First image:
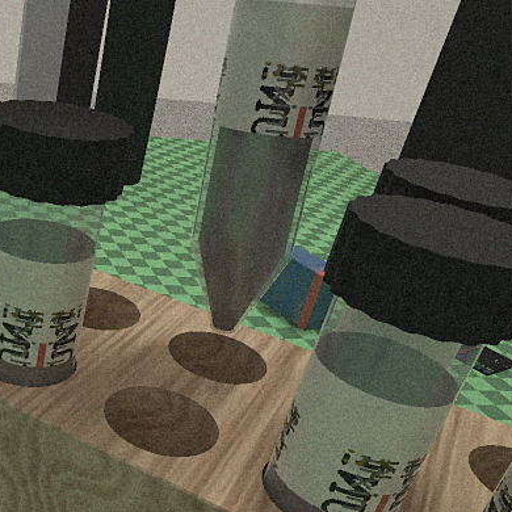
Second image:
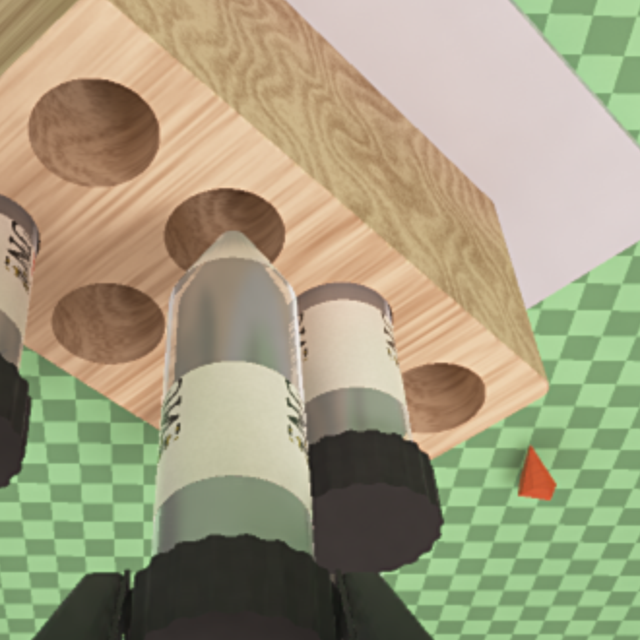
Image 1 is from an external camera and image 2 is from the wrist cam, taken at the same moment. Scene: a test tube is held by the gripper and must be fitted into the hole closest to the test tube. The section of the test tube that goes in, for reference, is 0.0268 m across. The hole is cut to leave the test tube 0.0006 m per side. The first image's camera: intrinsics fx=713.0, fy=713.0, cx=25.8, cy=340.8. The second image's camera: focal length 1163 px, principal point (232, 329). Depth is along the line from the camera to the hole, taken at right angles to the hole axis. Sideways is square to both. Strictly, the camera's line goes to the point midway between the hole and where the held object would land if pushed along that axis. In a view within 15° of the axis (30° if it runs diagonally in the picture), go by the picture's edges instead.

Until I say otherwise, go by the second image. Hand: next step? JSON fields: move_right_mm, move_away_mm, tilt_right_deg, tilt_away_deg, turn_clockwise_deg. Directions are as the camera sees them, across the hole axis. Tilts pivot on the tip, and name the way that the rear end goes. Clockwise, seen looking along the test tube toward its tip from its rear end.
{"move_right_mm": -1.8, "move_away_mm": 3.8, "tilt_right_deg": 1, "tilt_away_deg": 5, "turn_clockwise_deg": 0}
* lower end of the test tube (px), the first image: (222, 329)
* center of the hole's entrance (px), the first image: (217, 356)
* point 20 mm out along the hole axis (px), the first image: (236, 294)
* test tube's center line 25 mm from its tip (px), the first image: (240, 245)
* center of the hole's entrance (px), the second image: (224, 236)
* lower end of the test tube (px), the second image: (232, 242)
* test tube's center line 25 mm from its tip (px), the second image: (232, 312)
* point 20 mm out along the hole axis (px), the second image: (227, 295)
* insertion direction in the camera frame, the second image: [-0.03, -0.70, 0.71]
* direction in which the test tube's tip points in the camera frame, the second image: [0.00, -0.63, 0.77]
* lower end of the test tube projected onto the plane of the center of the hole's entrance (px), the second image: (232, 223)
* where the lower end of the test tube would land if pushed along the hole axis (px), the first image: (216, 349)
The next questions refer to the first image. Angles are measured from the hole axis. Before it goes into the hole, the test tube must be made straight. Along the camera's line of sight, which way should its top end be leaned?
Toward the camera
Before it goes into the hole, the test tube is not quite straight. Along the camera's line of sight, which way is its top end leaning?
Away from the camera
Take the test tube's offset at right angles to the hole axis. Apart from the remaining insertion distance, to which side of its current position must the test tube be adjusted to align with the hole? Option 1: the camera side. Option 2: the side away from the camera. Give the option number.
1
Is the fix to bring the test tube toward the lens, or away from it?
Toward the lens, 4.1 mm.
